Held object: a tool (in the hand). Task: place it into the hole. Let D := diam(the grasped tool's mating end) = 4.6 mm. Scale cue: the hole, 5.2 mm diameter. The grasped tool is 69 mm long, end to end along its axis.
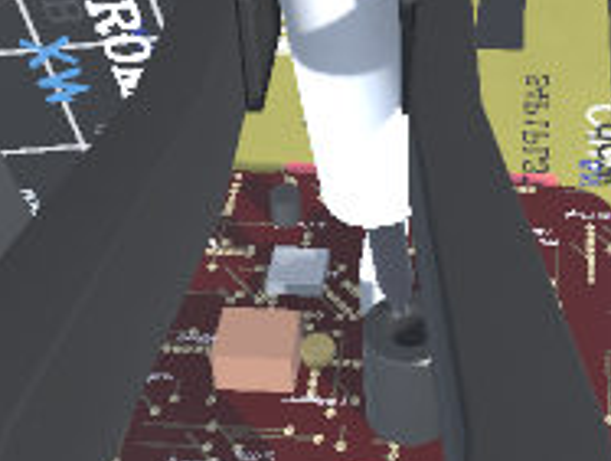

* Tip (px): (401, 314)
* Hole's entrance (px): (409, 325)
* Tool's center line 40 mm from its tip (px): (358, 84)
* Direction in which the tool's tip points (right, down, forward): [0.06, 0.79, 0.60]
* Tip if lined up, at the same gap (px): (409, 319)
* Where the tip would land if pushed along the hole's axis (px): (401, 321)
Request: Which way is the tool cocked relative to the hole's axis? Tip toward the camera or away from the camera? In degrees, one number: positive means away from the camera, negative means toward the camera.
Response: 2
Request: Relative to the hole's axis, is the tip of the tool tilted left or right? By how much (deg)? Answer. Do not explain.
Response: Right, 6°
